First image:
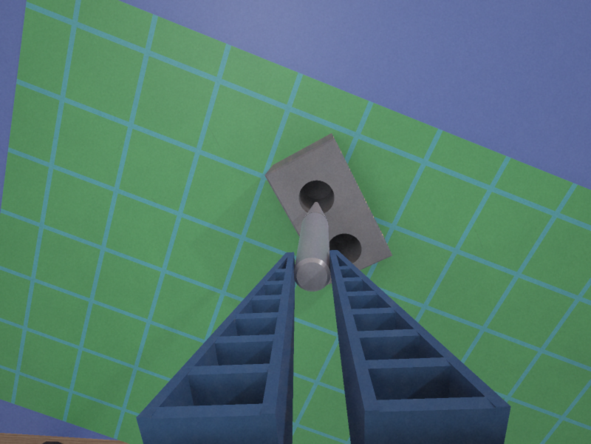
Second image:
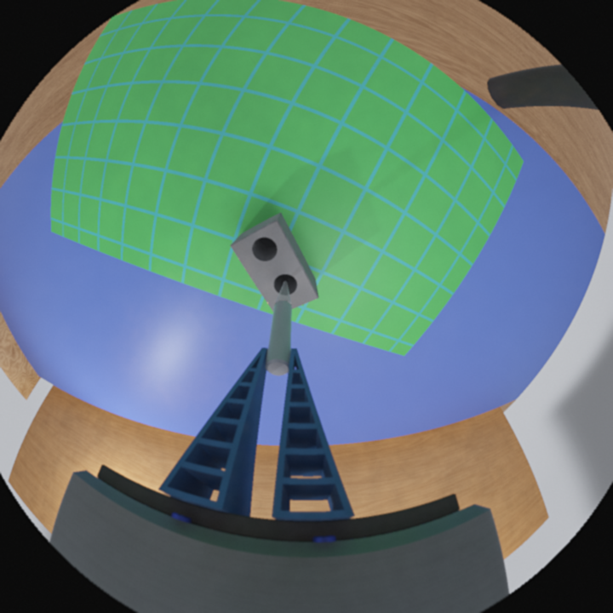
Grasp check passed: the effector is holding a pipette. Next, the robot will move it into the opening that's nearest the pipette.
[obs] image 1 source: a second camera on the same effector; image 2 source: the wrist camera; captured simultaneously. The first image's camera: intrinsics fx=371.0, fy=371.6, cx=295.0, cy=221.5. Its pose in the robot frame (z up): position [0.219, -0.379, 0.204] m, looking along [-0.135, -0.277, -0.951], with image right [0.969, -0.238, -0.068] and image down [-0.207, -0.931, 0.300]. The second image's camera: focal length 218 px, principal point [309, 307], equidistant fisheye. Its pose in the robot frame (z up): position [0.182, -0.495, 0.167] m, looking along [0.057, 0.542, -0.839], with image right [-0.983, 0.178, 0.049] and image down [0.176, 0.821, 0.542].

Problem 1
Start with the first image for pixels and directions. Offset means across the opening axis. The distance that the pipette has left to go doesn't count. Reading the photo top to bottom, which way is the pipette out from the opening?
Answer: Toward the bottom
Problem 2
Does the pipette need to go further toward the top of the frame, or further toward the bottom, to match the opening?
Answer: Further toward the top
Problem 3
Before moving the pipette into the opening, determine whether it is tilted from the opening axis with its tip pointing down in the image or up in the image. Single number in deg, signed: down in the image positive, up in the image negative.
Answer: 0
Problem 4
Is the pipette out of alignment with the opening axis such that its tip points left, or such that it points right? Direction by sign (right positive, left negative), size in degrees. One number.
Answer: 0
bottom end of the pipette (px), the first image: [316, 204]
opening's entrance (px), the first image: [316, 197]
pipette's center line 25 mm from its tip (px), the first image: [315, 218]
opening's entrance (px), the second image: [285, 284]
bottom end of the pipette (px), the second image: [285, 282]
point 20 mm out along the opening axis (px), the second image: [284, 298]
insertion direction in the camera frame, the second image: [-0.05, -0.54, 0.84]
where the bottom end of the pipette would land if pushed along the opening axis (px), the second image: [285, 281]
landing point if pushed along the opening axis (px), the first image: [316, 203]
